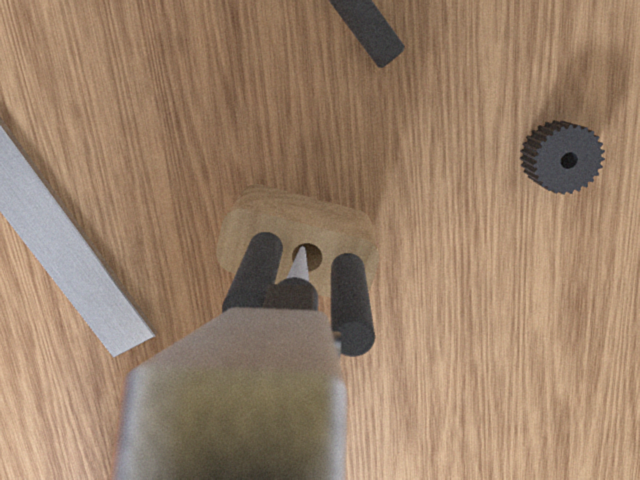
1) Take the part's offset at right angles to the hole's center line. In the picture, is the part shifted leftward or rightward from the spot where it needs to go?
It's shifted leftward.
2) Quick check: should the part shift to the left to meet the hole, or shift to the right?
It should shift to the right.
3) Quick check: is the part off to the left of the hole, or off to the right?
It's off to the left.
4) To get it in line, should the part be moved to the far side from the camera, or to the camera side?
To the far side from the camera, 9.7 mm.
